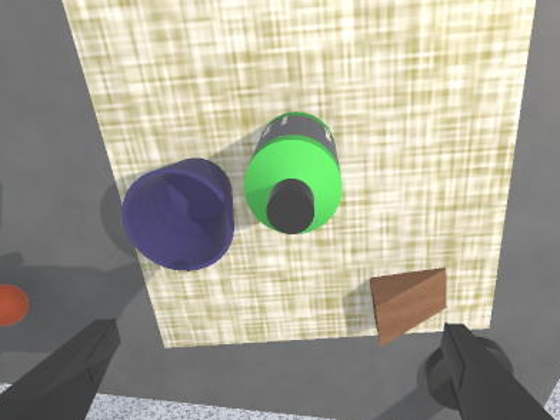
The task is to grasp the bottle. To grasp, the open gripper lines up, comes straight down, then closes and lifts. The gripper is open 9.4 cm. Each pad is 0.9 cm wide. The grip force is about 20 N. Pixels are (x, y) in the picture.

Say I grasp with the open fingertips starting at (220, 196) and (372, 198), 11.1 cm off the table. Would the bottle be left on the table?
No
